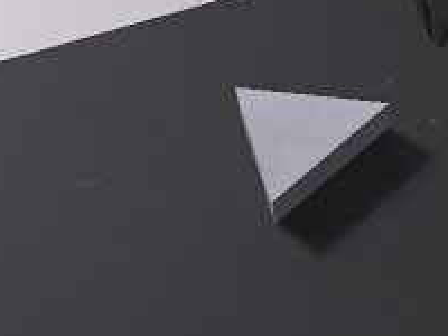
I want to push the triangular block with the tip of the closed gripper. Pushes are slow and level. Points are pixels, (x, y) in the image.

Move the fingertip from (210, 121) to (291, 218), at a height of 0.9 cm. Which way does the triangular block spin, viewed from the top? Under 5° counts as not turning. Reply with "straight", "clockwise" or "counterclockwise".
counterclockwise
